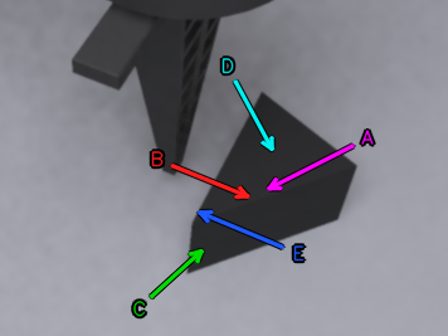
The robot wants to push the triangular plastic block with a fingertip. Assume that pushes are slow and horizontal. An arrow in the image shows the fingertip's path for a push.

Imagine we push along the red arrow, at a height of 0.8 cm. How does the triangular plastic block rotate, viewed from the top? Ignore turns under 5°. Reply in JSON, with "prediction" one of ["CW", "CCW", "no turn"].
{"prediction": "no turn"}
